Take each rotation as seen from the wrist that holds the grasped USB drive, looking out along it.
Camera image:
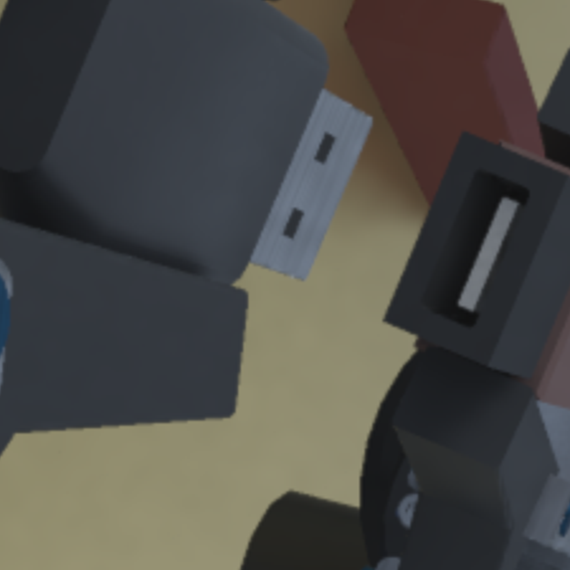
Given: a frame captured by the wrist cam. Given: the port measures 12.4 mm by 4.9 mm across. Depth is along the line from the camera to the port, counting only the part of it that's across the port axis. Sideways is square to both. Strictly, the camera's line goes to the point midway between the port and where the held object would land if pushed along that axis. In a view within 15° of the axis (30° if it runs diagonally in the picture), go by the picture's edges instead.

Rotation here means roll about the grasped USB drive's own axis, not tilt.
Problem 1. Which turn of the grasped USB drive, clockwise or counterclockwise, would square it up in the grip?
Counterclockwise
